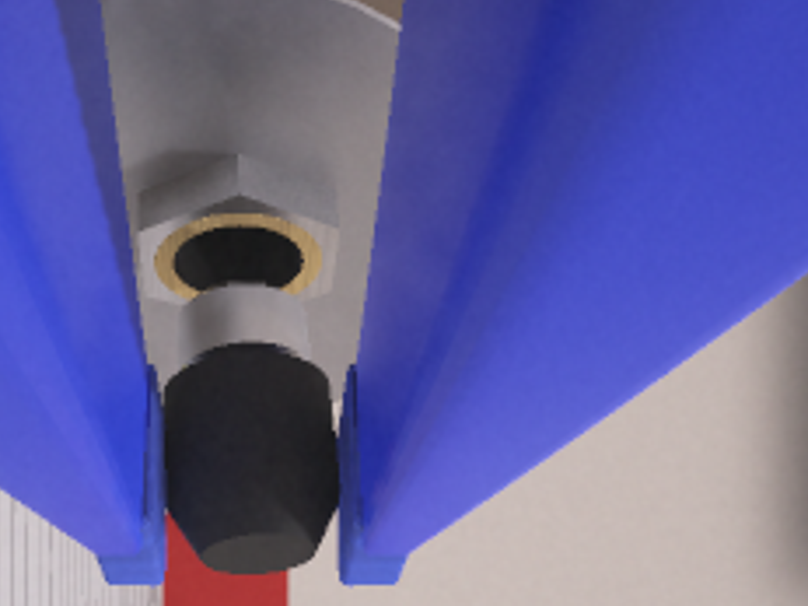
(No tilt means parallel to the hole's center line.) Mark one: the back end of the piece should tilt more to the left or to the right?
left
